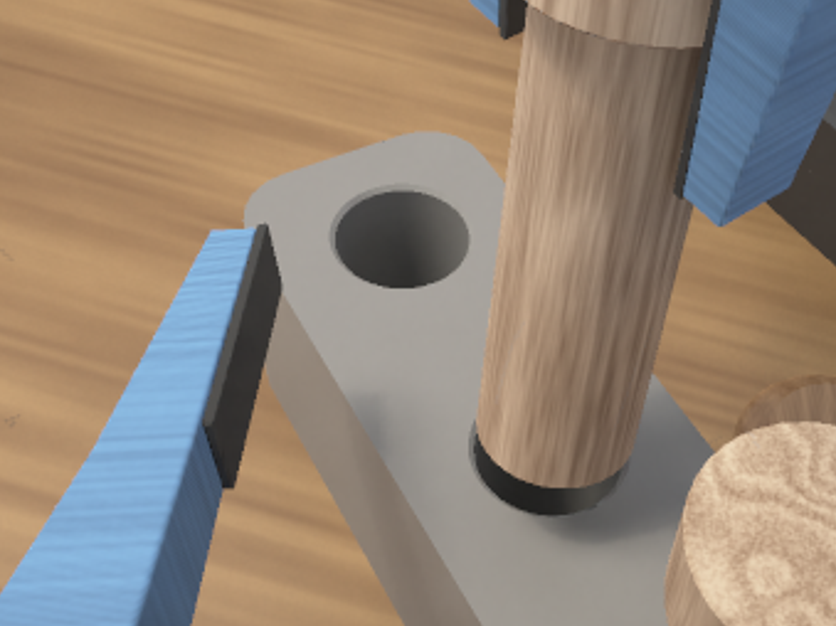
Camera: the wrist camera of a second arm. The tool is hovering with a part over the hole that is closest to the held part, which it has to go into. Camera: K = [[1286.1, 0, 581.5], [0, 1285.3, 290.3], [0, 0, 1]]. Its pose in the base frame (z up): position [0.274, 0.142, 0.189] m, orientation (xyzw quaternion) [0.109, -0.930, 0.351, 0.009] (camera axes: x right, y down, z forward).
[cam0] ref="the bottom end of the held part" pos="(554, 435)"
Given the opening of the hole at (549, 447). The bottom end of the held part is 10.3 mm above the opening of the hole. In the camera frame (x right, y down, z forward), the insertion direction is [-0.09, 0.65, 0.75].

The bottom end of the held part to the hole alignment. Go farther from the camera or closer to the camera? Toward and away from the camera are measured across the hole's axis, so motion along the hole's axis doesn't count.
farther
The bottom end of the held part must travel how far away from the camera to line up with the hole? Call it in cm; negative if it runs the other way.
0.5
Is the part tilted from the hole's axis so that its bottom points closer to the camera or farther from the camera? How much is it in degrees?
7° closer
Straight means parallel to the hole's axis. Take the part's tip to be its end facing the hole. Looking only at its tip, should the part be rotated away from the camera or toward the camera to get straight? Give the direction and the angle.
Away from the camera, 7°
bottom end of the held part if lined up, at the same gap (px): (555, 403)
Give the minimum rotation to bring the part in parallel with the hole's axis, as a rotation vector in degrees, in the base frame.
[-8, 1, 0]
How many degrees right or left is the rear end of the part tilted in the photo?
2° right.
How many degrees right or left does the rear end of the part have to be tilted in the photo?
2° left.
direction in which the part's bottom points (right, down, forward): [-0.14, 0.74, 0.66]
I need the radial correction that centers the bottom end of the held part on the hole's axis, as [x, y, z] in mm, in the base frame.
[0.9, -5.1, 0.0]
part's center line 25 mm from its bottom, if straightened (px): (571, 313)
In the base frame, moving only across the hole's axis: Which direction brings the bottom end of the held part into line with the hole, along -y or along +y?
-y
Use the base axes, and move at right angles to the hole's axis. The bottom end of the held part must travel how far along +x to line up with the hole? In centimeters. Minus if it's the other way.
0.1
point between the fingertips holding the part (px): (620, 96)
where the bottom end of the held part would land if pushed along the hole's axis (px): (548, 478)
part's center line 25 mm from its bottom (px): (580, 295)
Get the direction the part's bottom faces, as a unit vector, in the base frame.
[0.02, 0.13, -0.99]
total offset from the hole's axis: 0.5 cm
